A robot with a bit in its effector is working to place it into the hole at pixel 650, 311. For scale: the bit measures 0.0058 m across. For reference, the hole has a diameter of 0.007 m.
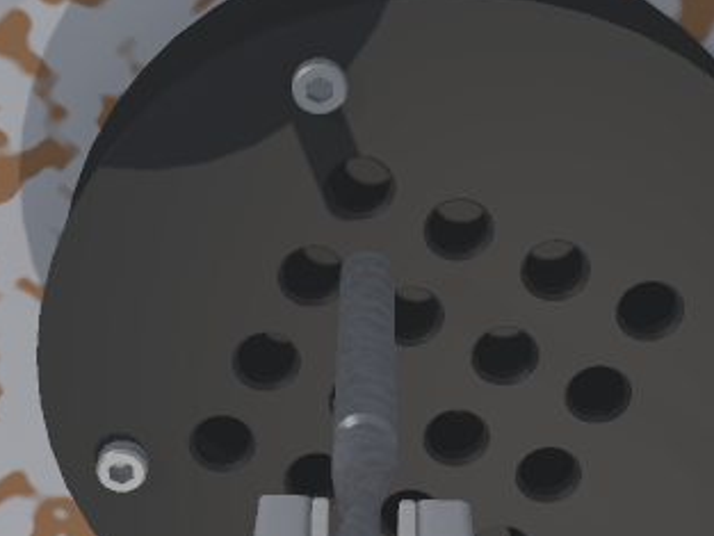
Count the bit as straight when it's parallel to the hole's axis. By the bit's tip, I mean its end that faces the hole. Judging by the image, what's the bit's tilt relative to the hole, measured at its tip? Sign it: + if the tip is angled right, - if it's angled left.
3°

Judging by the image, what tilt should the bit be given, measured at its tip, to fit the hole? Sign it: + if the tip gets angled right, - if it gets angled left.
-3°

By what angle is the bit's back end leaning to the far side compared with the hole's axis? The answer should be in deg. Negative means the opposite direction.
-2

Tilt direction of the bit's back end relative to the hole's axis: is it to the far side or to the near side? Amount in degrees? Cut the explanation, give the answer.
near side, 2 degrees

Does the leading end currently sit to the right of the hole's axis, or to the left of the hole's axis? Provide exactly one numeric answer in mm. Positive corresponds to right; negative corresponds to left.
-29.8

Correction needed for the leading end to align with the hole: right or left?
right

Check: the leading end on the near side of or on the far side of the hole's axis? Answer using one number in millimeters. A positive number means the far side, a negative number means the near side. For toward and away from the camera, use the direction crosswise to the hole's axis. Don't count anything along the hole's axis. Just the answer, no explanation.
-18.1

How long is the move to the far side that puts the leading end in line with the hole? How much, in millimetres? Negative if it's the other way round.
18.1

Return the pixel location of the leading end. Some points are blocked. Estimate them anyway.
(367, 271)

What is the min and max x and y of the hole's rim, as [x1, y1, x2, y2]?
[620, 284, 679, 336]

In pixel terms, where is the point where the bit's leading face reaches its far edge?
(372, 289)

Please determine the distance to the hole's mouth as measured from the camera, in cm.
16.9 cm

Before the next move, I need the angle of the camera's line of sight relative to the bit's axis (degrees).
31 degrees

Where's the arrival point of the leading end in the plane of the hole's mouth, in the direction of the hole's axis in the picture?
(364, 240)

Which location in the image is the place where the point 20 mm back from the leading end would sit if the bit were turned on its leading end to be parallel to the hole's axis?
(377, 388)
